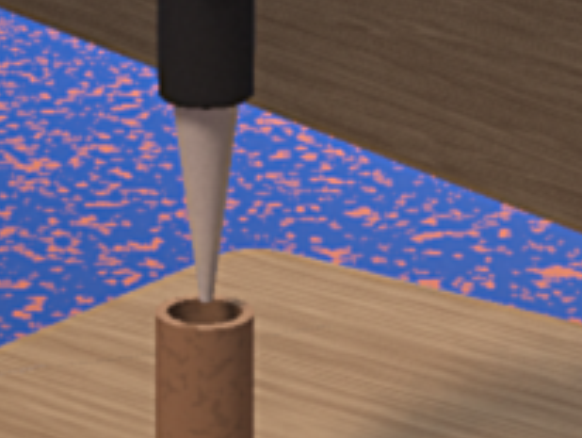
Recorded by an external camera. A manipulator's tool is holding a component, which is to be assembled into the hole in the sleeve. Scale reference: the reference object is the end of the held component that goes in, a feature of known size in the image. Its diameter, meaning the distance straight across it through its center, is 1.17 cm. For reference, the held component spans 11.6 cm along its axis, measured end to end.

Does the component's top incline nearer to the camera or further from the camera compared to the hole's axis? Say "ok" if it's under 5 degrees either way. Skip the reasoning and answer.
ok
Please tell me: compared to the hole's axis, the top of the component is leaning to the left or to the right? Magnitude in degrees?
0 degrees
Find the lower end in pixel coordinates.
(206,299)
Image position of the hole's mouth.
(204,311)
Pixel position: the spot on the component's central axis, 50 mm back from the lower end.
(205,24)
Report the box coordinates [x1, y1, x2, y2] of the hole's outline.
[166, 298, 242, 324]
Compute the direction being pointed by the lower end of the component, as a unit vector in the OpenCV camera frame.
[0.04, 0.96, 0.28]
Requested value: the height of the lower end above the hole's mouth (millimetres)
2 mm
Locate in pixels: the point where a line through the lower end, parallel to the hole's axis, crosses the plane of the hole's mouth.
(206,312)
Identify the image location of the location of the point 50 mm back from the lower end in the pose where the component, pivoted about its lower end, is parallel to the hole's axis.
(206,24)
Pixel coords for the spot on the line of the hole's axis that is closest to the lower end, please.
(204,298)
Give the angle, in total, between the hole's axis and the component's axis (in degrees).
0 degrees
